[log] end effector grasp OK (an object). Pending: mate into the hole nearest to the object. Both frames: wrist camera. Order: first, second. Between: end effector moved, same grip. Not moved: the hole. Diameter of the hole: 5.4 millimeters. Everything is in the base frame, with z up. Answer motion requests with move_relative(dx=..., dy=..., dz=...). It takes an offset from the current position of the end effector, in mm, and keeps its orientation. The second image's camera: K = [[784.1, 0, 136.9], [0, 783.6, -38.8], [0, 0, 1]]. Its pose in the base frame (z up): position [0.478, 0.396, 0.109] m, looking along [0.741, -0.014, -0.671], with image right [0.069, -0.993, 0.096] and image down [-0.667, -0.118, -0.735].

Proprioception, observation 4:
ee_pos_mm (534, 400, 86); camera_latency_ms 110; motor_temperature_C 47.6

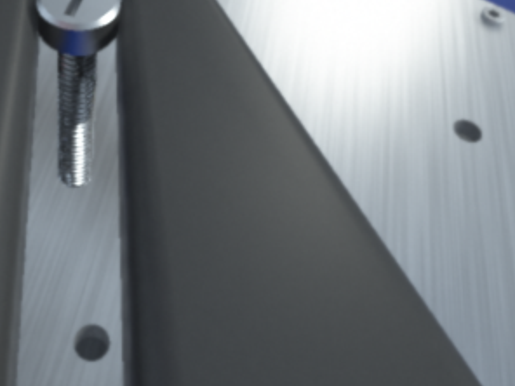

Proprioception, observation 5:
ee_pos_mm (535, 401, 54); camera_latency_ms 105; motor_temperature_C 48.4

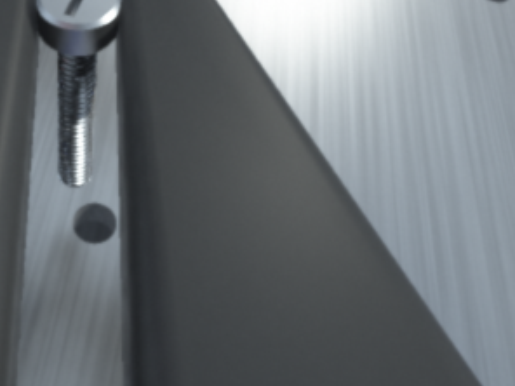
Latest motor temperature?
48.4 C
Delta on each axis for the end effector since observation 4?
(1, 1, -32)
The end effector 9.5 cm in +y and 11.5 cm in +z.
move_relative(dx=0, dy=95, dz=115)
